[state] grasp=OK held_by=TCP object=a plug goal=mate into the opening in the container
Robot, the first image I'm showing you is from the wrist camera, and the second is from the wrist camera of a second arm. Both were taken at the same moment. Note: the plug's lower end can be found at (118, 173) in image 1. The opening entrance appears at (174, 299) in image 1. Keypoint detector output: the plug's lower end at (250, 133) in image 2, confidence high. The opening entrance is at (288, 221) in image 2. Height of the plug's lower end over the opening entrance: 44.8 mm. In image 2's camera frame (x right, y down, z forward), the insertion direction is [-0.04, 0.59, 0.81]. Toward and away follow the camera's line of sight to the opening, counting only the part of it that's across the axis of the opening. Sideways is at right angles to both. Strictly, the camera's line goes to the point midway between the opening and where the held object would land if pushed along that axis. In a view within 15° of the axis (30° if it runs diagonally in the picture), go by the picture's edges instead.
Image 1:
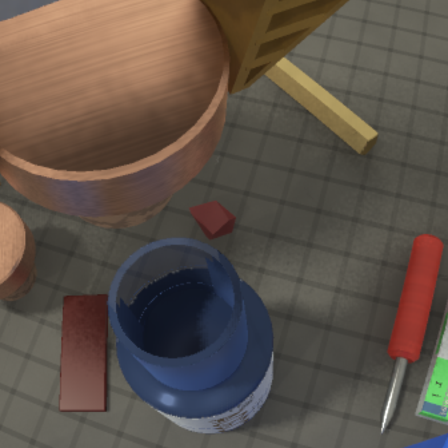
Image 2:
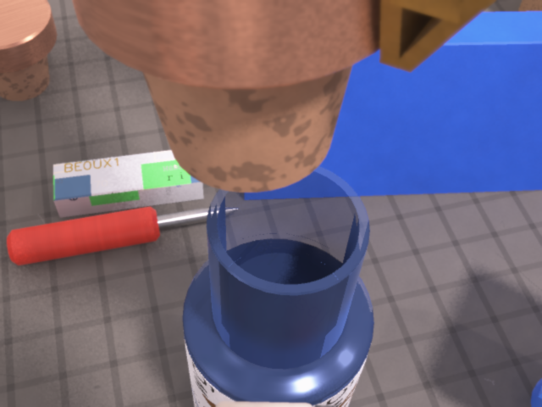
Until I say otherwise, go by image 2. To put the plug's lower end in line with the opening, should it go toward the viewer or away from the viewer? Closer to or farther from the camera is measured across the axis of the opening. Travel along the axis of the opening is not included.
Away
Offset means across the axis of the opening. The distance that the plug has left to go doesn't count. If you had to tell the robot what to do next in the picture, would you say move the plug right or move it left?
I'd say move it right.
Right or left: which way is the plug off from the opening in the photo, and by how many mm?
Left, 8.4 mm
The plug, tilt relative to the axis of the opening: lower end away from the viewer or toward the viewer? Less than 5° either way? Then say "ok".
Toward
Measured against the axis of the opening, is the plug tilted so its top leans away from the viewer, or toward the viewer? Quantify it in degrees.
6.1° away
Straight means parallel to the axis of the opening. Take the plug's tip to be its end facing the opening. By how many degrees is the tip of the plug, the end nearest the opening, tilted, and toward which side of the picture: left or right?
3.1° to the right
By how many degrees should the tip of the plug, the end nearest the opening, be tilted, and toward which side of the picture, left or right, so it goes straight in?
3.1° to the left
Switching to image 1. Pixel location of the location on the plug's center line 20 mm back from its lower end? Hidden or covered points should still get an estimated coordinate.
(107, 124)
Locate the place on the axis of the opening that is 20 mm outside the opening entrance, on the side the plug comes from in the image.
(162, 275)
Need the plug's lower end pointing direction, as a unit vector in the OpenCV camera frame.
[0.00, 0.48, 0.88]
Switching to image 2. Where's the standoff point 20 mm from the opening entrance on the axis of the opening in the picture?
(294, 166)
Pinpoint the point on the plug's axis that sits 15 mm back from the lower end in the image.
(247, 57)
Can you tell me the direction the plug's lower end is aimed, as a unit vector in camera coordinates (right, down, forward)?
[0.01, 0.67, 0.74]
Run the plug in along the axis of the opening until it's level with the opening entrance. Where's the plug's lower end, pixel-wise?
(247, 272)
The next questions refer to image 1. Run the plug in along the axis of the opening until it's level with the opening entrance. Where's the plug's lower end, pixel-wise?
(153, 249)
